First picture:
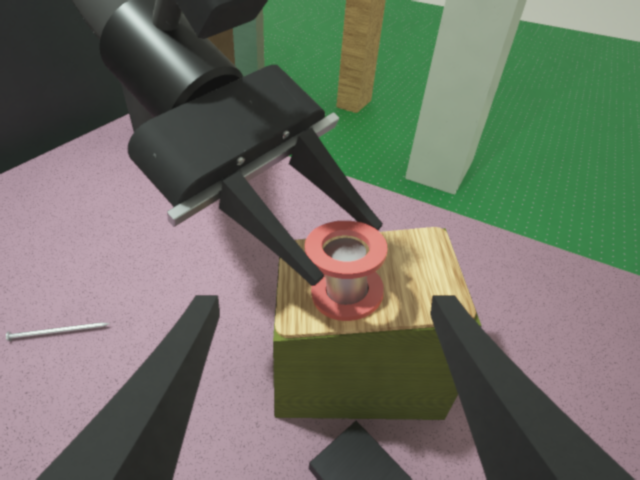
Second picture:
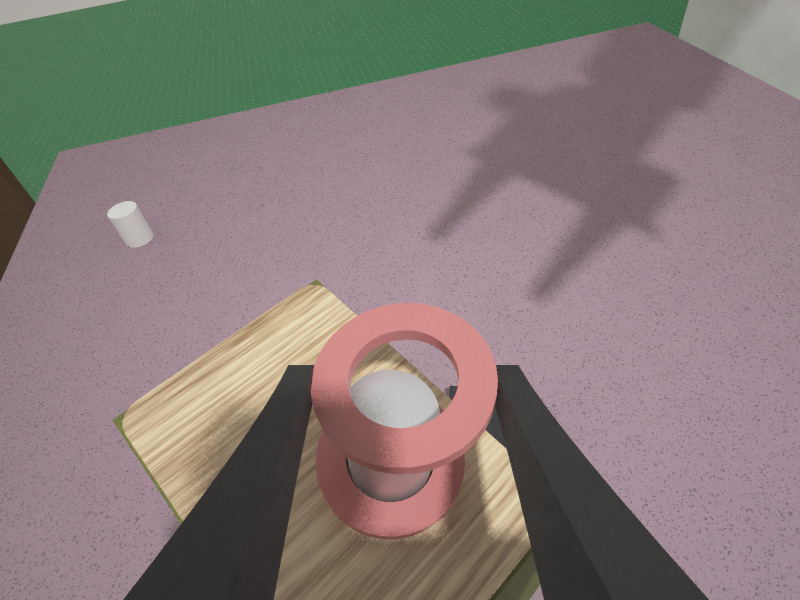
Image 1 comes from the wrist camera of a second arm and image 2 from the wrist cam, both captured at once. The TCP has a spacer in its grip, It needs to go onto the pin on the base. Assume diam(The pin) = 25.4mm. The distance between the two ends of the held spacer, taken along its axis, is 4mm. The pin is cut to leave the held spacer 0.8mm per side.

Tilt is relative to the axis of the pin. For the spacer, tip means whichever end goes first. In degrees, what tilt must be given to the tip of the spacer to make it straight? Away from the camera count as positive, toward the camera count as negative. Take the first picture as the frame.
+2°

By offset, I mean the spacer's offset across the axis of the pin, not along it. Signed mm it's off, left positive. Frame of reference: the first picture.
-1.1 mm

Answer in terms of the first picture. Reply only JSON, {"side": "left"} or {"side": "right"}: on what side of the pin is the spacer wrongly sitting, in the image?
{"side": "right"}

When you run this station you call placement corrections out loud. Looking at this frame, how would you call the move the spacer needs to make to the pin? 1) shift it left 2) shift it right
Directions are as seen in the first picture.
1

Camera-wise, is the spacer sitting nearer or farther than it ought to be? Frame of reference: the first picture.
nearer

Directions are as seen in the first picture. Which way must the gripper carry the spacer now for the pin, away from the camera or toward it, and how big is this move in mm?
Away from the camera, 6.0 mm.

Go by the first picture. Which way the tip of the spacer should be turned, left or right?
It should be turned to the right.

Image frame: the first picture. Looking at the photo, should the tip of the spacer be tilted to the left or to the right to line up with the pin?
To the right.
